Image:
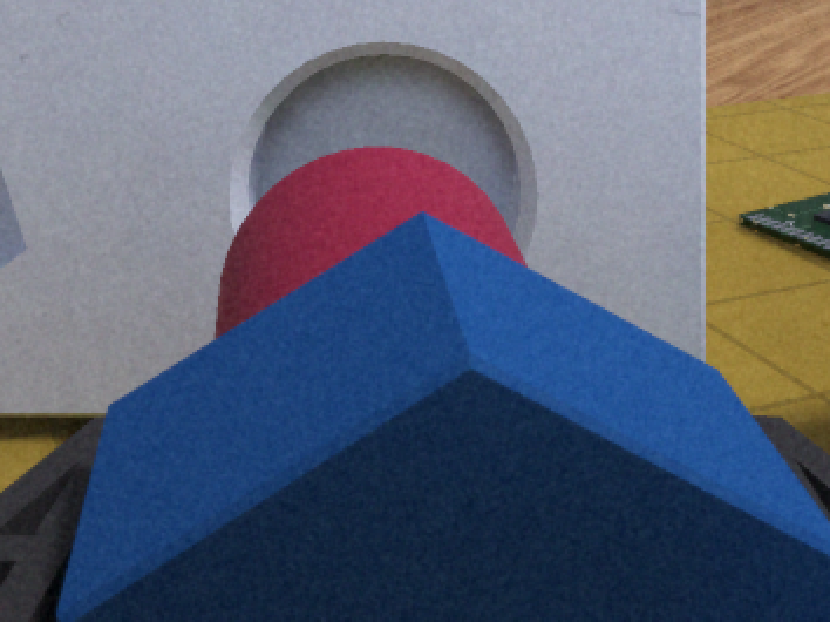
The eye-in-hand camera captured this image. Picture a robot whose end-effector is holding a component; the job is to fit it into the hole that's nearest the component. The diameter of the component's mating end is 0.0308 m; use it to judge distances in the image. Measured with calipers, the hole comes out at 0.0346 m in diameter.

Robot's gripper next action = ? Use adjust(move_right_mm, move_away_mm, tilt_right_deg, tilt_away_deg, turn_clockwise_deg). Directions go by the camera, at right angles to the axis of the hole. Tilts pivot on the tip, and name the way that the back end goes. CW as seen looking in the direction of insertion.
adjust(0.0, -0.2, -7, 0, 0)
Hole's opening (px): (383, 195)
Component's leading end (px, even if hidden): (370, 290)
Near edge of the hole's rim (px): (401, 59)
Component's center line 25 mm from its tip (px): (393, 408)
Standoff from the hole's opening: 30.2 mm
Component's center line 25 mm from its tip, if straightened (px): (355, 405)
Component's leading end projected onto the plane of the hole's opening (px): (383, 197)
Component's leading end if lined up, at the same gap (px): (371, 288)
